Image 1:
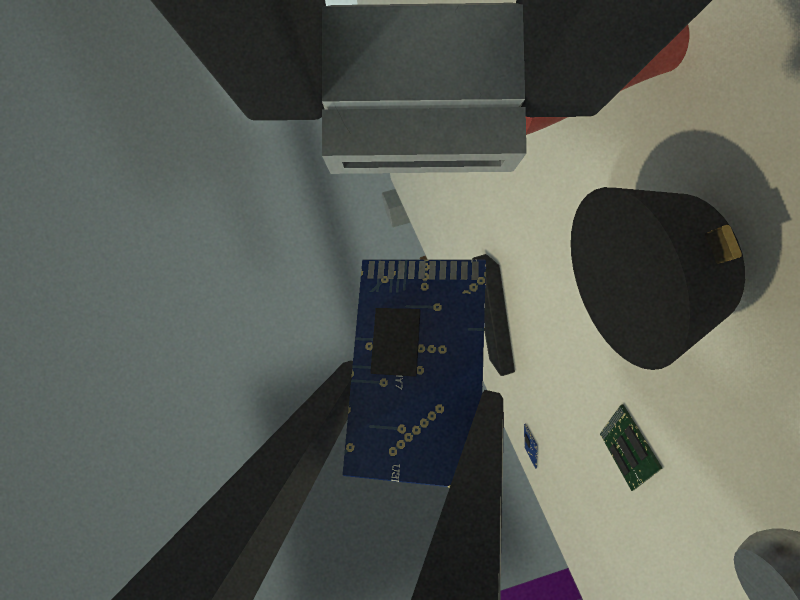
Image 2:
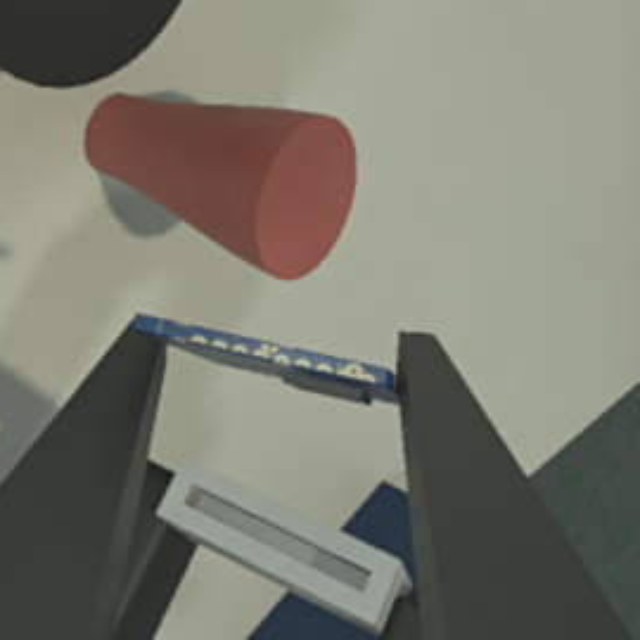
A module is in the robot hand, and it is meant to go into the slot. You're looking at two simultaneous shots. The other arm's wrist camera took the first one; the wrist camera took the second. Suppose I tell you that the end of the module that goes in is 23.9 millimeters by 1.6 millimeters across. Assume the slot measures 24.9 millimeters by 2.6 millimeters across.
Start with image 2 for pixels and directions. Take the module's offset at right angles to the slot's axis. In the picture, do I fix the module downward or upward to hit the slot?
Fix it downward in the picture.
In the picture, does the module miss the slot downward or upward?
It misses upward in the picture.
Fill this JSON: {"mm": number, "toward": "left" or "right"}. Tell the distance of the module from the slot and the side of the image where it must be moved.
{"mm": 7, "toward": "left"}
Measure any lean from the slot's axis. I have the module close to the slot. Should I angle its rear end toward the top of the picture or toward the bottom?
Top
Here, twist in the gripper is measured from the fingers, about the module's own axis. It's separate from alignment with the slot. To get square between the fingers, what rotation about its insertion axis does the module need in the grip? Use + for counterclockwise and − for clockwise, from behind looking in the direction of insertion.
10°
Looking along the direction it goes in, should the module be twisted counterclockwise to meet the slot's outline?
No.
